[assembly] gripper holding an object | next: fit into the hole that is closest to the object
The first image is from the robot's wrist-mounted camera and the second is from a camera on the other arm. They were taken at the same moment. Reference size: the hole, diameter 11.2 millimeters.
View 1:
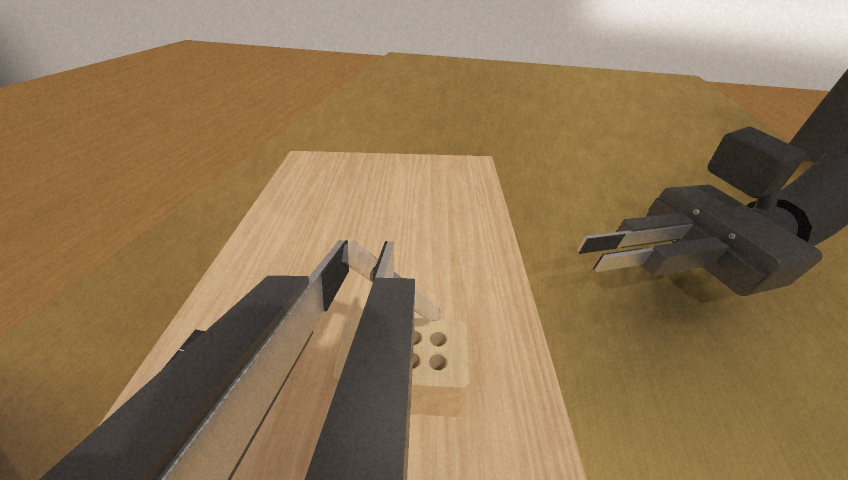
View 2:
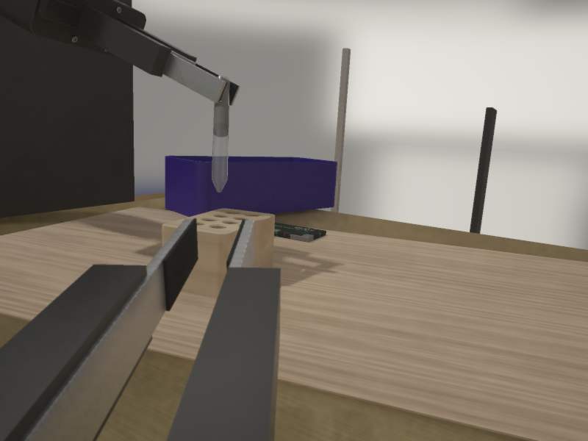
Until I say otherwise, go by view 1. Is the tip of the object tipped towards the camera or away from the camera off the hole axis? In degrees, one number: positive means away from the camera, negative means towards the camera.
19
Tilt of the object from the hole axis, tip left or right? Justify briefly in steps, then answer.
Tip at (439, 318)
50 mm back along its center line: (397, 287)
If it were straight, that would be at (444, 261)
The difference has a component of 42.9 px left
At about 1.88 px/mm, that's 42.9 / 1.88 = 22.8 mm
Its top leans asin(22.8 / 50) = 27° that way, so its tip points right
=> right
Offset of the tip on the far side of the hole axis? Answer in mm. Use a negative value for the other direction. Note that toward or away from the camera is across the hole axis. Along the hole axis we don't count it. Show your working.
View 1: tip at (439, 318), hole at (438, 338)
View 2: tip at (219, 191), hole at (218, 226)
Let g be the gap along the axis, d the offset away from view 1's camera, and s the offset to the right in view 1
s ≈ -0.5 mm
In view 1 it looks 12.2 mm out along the axis: 0.55 g + 0.84 d = 12.2
In view 2 it looks 22.8 mm out along the axis: 0.98 g - 0.12 d - 0.18 s = 22.8
Solving: g = 23.1 mm, d = -0.6 mm
=> -0.6
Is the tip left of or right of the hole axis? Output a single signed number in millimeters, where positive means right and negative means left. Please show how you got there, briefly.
Tip at (439, 318), hole at (438, 338)
Gap along the axis ≈ 23.2 mm
Pushed straight in, it lands at (437, 338)
Its miss has a component of 0.8 px left
Scale that way ≈ 1.48 px/mm
Offset = 0.8 / 1.48 = 0.5 mm
=> -0.5
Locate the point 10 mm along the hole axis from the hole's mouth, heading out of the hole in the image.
(439, 329)
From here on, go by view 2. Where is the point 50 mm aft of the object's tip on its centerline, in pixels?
(221, 127)
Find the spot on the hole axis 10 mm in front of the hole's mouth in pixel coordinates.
(219, 211)
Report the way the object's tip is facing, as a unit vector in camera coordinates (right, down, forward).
[0.04, 0.93, -0.37]
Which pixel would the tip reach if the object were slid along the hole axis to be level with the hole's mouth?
(218, 226)
